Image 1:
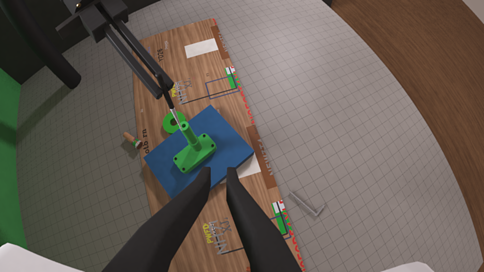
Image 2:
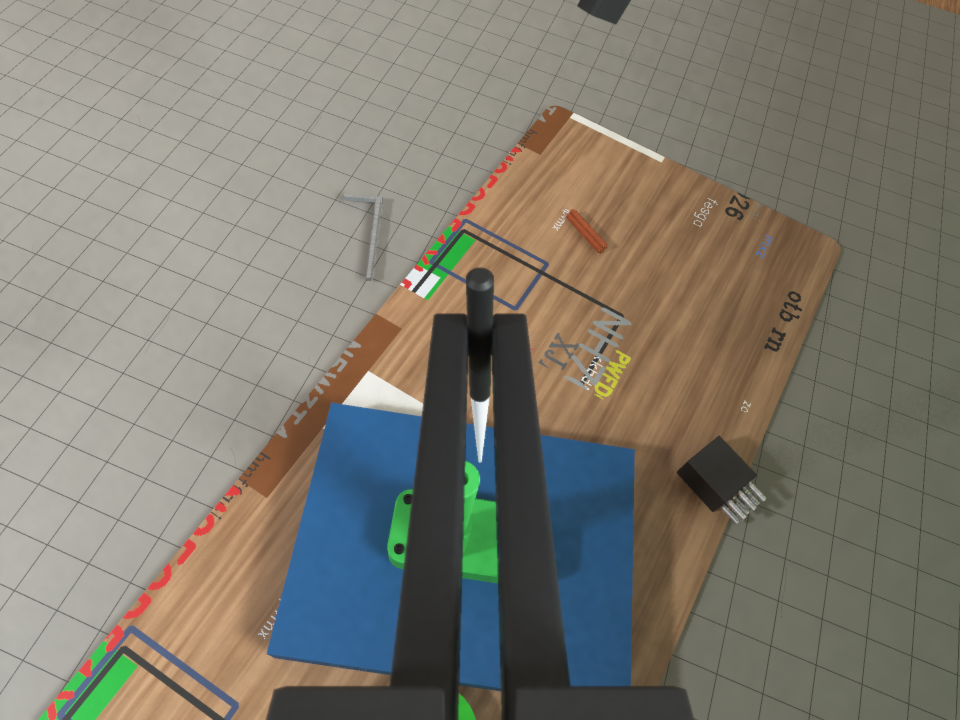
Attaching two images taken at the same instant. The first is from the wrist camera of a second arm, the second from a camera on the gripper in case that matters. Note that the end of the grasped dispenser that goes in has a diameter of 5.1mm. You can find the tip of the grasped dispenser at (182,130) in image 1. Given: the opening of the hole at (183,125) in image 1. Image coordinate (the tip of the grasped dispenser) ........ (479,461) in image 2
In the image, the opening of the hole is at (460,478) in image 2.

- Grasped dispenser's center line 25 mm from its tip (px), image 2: (479,433)
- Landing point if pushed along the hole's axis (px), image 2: (479,464)
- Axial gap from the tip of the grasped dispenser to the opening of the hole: 0.0031 m
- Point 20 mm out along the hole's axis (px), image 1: (179,119)
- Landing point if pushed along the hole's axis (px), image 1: (182,131)
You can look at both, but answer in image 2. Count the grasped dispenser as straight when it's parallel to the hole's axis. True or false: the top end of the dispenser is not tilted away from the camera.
True
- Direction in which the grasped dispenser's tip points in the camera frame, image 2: [0.00, 0.46, 0.89]
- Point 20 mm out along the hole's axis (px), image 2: (464,457)
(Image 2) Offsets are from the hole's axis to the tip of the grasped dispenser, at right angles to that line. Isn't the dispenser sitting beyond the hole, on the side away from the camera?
Yes
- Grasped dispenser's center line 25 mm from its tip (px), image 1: (177,120)
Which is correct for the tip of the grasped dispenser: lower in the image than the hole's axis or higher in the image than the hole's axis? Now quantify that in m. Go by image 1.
0.0082 m lower
